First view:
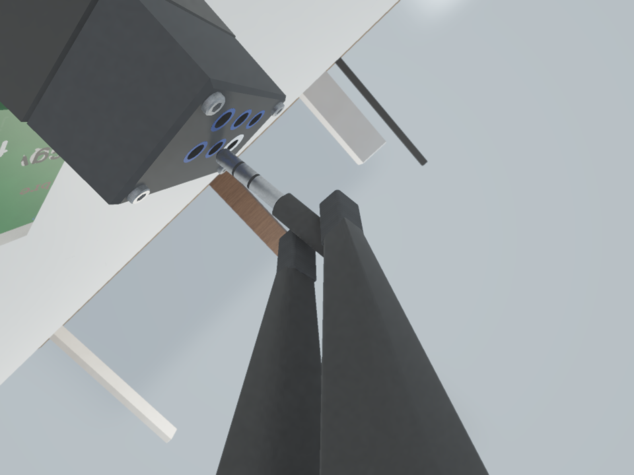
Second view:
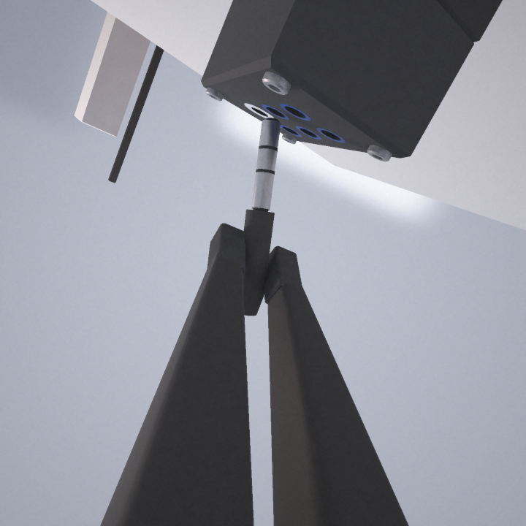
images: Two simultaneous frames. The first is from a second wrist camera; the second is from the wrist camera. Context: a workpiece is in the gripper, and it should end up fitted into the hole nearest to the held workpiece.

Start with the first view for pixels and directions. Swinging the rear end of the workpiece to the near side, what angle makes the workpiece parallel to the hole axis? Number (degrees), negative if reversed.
-19
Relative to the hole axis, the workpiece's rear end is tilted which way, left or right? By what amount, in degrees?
7 degrees right
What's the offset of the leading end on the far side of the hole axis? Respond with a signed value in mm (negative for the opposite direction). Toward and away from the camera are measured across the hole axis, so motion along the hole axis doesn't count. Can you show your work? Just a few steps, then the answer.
The first view: leading end at (220, 154), hole at (215, 148)
The second view: leading end at (271, 119), hole at (275, 112)
Let g be the gap along the axis, d the offset away from the first view's camera, and s the offset to the right in the first view
s ≈ -0.2 mm
In the first view it looks 2.6 mm out along the axis: 0.97 g + 0.25 d = 2.6
In the second view it looks -0.1 mm across the axis (right is positive): -0.7 d + 0.72 s = -0.1
Solving: g = 2.7 mm, d = -0.1 mm
Answer: -0.1
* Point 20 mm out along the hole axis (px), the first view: (254, 189)
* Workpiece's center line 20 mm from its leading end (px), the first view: (260, 187)
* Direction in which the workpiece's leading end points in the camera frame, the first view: [-0.76, -0.62, 0.20]
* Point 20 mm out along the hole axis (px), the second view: (249, 169)
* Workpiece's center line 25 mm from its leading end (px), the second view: (262, 196)
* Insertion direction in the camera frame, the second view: [0.43, -0.87, -0.22]
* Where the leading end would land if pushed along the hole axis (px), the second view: (275, 111)
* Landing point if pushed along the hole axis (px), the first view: (215, 148)
